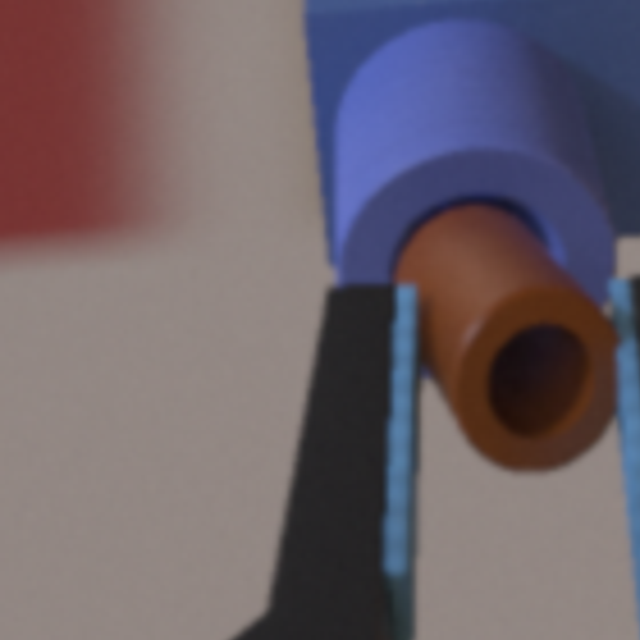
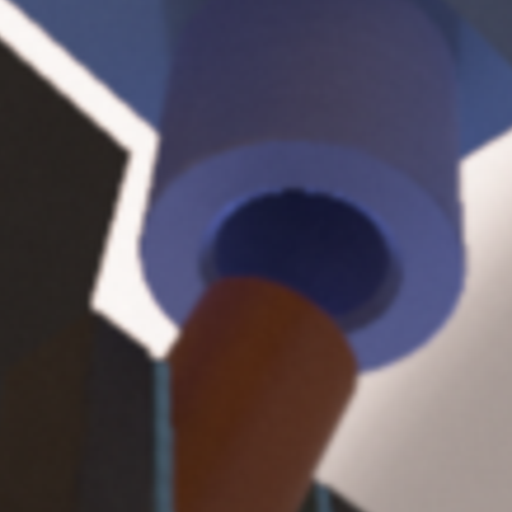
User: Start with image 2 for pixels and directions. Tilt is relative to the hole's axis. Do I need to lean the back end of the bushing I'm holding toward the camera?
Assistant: Yes.
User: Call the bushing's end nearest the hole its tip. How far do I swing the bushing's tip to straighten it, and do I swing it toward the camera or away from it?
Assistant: 5°, away from the camera
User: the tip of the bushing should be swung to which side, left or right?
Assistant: left
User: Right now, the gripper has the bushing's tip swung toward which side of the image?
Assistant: Right
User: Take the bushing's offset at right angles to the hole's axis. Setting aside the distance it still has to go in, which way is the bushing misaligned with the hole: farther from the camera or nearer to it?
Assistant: Farther
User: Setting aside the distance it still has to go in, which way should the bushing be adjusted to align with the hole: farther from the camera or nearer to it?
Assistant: Nearer
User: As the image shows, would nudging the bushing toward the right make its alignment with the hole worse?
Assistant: No
